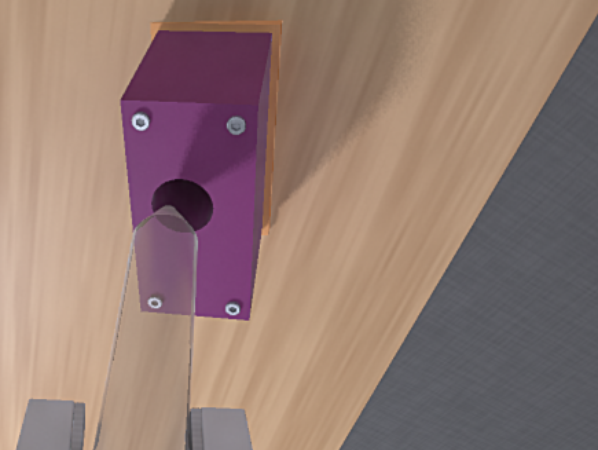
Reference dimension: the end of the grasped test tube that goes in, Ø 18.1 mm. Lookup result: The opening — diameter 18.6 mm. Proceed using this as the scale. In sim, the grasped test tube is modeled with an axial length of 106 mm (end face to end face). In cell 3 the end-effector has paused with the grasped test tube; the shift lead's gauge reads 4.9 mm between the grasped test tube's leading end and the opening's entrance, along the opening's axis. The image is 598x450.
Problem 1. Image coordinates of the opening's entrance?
[182, 206]
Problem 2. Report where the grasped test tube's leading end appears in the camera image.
[168, 212]
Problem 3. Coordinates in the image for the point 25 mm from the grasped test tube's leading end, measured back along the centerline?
[162, 261]
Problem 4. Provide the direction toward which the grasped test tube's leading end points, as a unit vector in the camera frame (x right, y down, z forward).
[0.05, -0.63, 0.78]
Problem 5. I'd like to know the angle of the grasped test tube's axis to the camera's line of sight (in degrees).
31
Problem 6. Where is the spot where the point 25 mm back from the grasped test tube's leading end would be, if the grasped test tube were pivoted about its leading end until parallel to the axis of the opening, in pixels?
[151, 264]
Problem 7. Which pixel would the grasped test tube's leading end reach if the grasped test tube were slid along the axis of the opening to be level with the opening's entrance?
[171, 203]
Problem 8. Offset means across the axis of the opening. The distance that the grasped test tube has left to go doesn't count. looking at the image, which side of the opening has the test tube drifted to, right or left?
left
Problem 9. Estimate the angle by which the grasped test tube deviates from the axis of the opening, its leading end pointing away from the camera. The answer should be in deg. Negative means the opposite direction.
4
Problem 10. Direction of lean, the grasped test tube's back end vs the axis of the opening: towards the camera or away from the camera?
towards
